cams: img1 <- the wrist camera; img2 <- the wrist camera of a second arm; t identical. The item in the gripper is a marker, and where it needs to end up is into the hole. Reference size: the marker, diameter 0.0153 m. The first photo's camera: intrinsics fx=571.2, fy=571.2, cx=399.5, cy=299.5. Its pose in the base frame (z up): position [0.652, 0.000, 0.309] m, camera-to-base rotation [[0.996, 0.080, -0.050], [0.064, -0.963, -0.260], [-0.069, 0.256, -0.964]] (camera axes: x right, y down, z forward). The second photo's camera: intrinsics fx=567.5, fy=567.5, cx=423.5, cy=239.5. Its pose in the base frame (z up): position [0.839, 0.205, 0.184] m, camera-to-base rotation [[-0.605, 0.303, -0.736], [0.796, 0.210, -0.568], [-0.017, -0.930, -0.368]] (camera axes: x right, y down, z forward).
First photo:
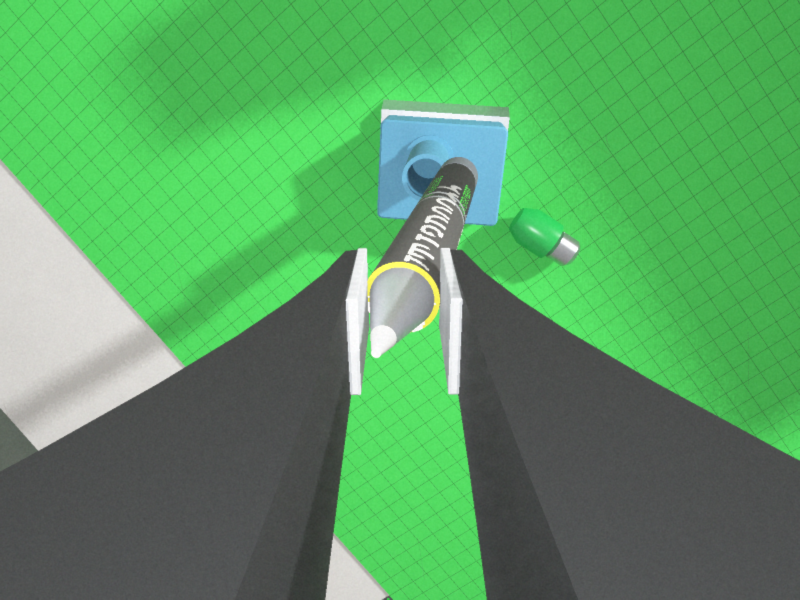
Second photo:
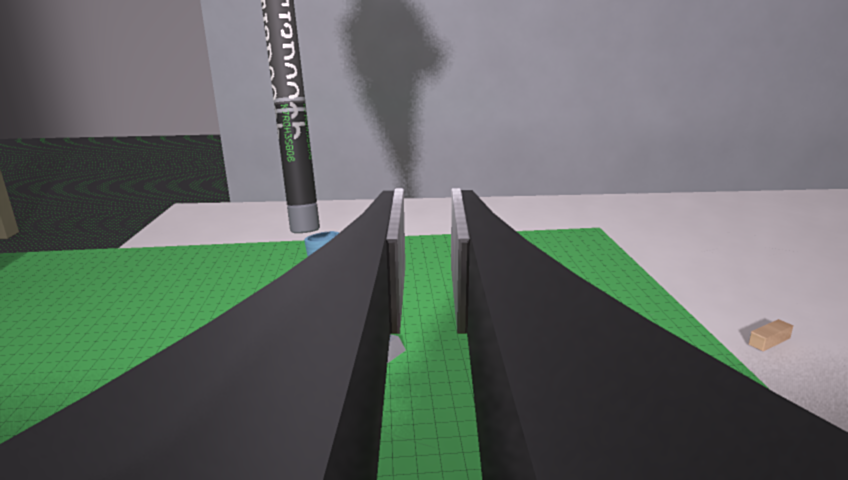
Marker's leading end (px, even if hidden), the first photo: (458, 176)
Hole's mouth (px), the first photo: (425, 178)
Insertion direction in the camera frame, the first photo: [0.08, -0.39, 0.92]
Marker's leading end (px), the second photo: (305, 230)
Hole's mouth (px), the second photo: (322, 236)
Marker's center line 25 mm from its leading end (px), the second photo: (299, 182)
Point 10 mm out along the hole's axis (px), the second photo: (318, 218)
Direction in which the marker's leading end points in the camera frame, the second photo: [0.08, 0.98, 0.19]
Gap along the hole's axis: 7 mm
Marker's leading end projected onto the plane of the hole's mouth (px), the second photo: (308, 244)
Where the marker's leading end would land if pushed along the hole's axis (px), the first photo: (458, 172)
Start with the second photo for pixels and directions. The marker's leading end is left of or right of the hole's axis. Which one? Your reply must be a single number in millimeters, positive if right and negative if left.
-8
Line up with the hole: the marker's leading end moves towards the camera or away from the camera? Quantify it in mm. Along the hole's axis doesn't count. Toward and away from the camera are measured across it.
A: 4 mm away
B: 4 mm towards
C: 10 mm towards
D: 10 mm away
D
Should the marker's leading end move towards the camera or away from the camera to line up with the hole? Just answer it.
Away
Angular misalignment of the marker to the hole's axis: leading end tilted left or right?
Left
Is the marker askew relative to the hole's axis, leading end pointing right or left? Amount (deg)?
4° left
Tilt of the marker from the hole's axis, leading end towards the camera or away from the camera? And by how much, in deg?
5° towards
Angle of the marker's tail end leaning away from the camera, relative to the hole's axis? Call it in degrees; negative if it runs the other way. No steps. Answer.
+5
